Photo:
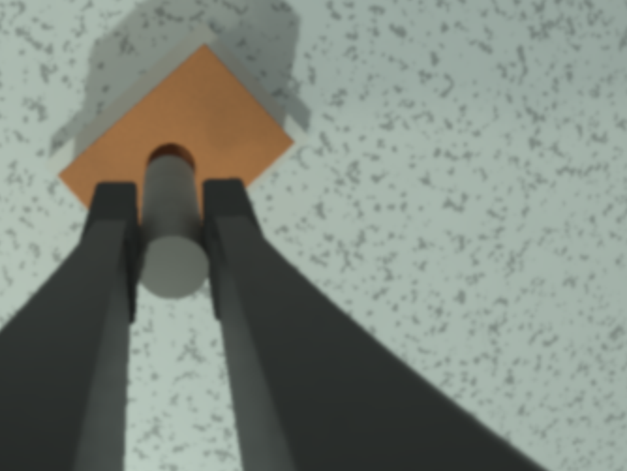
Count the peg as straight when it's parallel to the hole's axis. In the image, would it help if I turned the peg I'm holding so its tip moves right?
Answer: Yes
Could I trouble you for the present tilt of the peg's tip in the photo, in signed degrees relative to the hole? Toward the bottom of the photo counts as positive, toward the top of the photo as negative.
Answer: -11°
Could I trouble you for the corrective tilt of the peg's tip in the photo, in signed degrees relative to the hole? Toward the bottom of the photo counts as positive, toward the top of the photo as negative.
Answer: +11°
